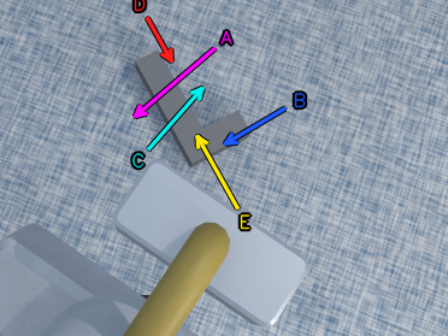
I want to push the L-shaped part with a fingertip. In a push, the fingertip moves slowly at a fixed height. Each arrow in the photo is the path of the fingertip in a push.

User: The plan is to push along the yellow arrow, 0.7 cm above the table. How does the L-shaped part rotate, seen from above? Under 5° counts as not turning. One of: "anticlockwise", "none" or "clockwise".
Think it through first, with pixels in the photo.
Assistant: The push goes from (237, 207) to (197, 136).
In the photo, it goes mostly up.
The center of mass is at (187, 115).
The push's line passes through the center of mass.
Pushing up, through the center of mass, slides it with almost no turn.
Answer: none
